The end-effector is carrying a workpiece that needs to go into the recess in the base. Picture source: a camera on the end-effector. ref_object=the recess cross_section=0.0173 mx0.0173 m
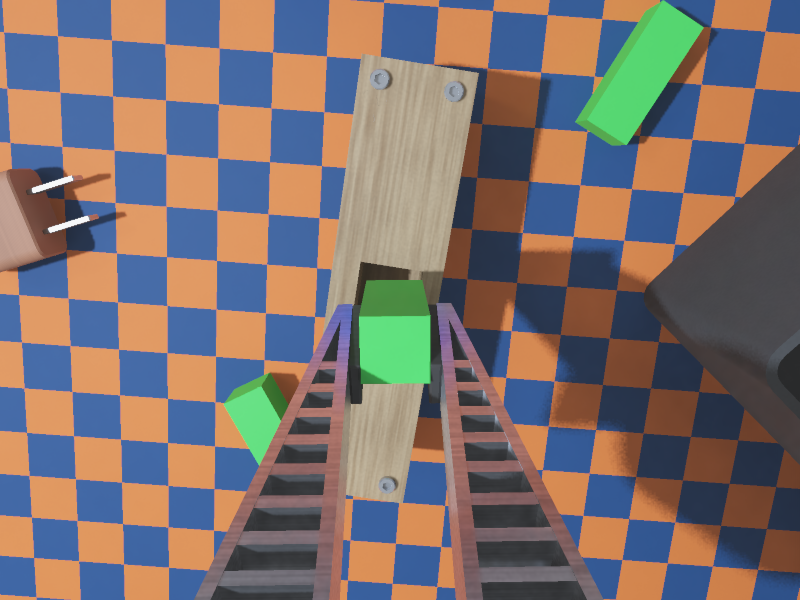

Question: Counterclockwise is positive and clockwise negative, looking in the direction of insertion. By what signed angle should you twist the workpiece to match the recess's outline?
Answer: -10°
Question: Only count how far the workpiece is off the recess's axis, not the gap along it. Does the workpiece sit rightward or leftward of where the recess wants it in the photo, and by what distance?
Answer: Rightward, 2.3 mm
